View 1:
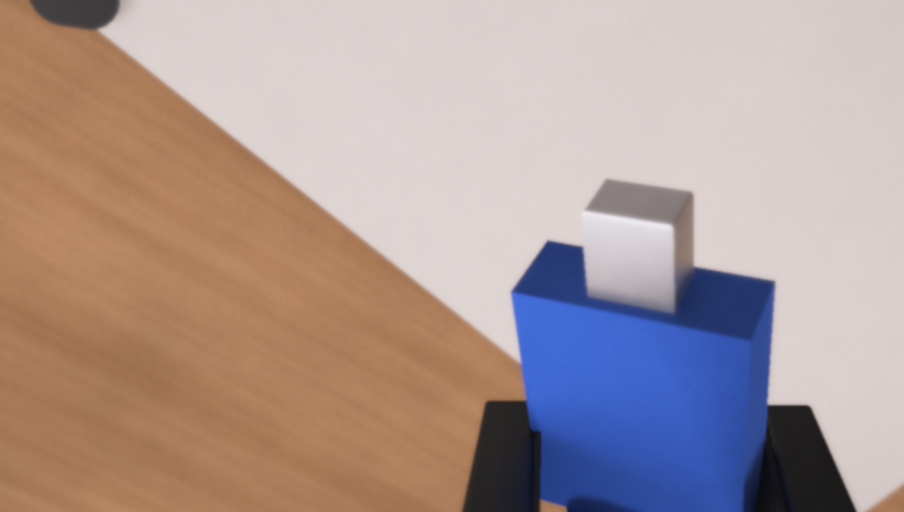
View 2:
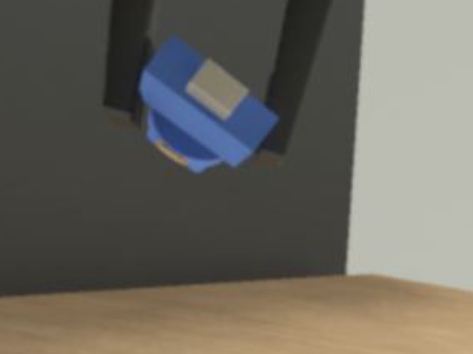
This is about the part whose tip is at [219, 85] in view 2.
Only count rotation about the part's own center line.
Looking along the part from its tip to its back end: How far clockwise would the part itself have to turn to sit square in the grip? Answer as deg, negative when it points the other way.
-24
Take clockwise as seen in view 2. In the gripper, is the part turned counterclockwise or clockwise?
Clockwise
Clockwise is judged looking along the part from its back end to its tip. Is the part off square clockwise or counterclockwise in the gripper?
Counterclockwise
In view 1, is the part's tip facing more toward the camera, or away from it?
Toward
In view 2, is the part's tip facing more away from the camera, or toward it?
Toward
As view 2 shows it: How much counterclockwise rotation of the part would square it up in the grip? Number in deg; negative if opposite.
+24
